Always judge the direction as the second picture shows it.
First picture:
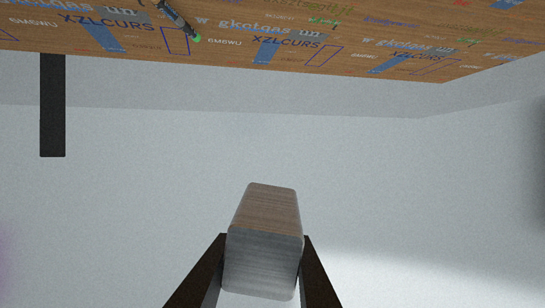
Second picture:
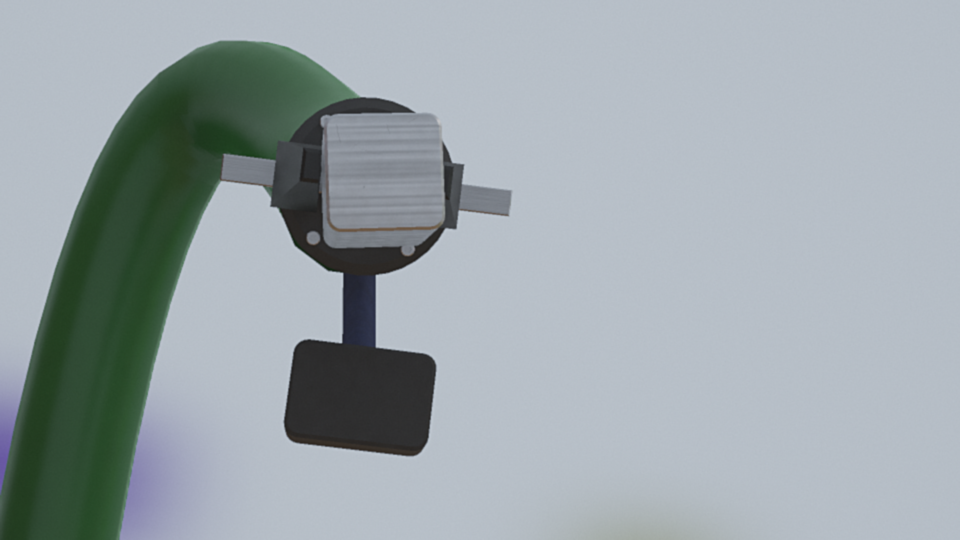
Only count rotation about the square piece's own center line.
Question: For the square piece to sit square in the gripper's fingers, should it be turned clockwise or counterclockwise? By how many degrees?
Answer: 9° clockwise

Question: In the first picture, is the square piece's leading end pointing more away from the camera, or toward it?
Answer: Away
